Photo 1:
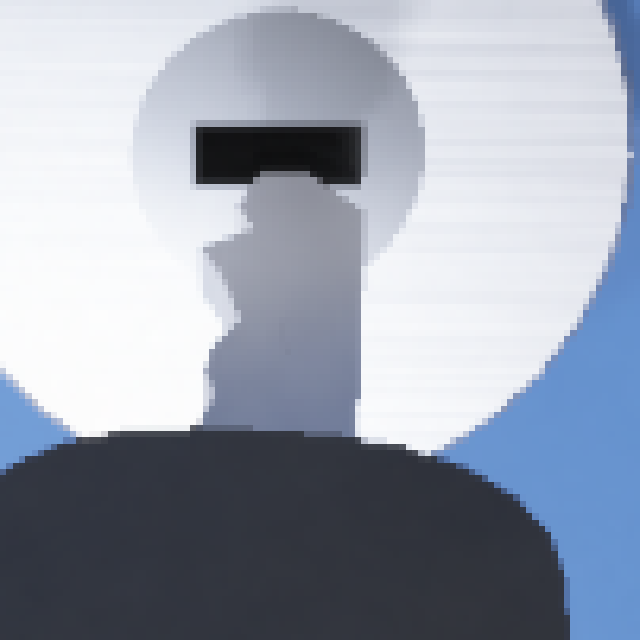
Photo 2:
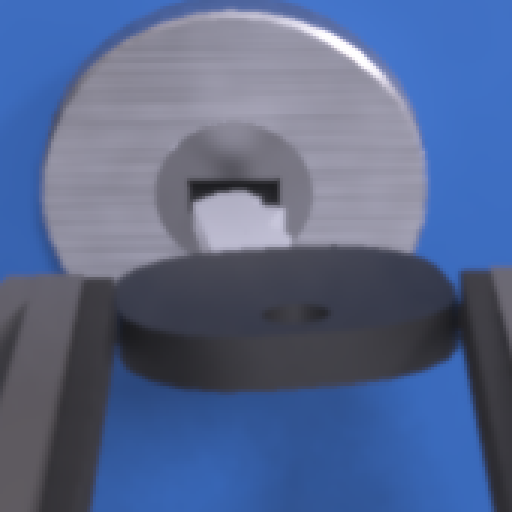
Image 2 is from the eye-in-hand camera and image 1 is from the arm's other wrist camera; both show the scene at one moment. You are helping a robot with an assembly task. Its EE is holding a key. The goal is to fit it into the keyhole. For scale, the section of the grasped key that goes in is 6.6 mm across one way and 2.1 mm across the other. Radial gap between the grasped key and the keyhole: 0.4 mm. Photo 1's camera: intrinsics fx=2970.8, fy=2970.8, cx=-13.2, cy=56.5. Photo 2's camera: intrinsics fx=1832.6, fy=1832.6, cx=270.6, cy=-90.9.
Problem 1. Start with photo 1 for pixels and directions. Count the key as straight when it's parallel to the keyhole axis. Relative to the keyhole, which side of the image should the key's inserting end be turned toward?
Left
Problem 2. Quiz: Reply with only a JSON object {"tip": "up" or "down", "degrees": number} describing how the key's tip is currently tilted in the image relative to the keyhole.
{"tip": "up", "degrees": 14}
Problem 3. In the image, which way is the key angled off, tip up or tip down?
Tip up
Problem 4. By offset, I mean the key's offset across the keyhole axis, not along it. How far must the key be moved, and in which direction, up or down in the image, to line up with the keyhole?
0.9 mm up
